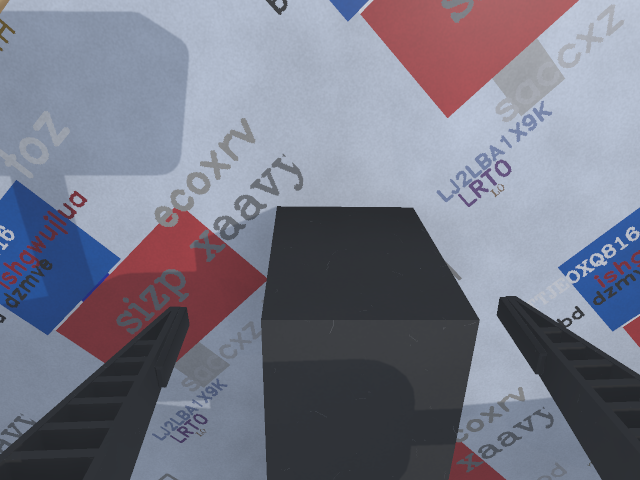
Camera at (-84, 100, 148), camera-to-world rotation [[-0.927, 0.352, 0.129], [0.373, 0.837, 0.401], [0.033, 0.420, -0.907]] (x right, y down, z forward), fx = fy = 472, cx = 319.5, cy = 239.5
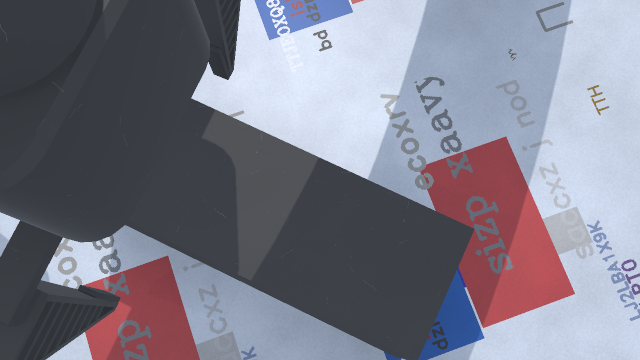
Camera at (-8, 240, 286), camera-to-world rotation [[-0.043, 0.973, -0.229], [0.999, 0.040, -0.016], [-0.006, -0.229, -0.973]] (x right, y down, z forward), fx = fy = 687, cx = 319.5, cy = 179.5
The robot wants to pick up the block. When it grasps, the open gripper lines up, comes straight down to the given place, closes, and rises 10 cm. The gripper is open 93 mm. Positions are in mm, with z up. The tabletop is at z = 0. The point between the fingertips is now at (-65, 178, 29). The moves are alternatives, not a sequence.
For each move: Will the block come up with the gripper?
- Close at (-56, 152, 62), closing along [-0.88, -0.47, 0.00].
No.
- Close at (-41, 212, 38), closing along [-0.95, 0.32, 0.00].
Yes.
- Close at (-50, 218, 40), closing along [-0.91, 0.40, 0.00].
Yes.
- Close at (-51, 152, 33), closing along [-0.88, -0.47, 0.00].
No.
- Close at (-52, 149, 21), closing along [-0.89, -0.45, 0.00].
No.
